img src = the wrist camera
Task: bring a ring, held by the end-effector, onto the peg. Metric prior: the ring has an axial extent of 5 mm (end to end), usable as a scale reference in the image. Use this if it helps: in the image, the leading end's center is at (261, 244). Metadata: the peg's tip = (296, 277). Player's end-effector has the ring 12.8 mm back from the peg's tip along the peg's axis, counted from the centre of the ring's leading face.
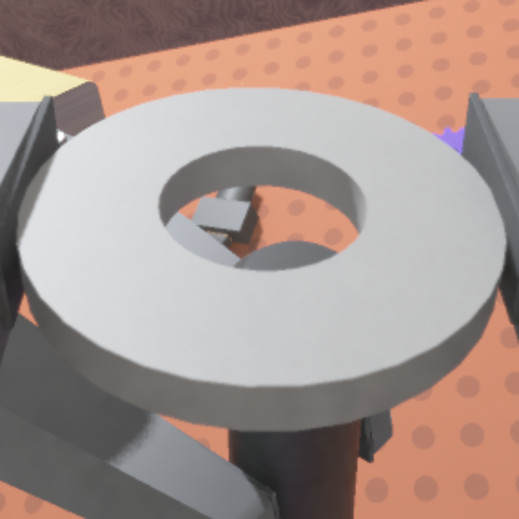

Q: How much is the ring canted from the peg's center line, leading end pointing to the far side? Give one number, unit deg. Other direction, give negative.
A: -1.9
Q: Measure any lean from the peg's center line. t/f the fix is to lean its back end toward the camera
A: true
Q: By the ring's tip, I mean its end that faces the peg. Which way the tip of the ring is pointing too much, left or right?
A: It points too much to the left.
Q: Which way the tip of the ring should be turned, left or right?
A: It should be turned to the right.
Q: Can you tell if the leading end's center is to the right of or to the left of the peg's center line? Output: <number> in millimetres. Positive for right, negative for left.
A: -4
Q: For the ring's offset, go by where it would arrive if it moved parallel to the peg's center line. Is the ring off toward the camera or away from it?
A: toward
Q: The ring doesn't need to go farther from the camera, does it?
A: Yes, it does.
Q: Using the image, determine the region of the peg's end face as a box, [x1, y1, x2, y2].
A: [240, 240, 353, 318]
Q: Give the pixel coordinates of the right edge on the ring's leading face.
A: (491, 252)
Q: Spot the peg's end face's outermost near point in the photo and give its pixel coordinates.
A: (297, 318)
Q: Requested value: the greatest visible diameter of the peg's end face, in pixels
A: 113 px
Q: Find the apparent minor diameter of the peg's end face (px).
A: 78 px
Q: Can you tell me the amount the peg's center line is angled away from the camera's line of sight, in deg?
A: 47.3°
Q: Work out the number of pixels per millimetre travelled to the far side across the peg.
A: 6.3
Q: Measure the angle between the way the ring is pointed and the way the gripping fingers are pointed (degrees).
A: 91.9°
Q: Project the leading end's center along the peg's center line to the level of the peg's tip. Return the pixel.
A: (262, 342)
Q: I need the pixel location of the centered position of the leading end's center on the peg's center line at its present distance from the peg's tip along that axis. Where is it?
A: (298, 183)
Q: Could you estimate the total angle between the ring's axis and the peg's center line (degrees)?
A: 2.7°
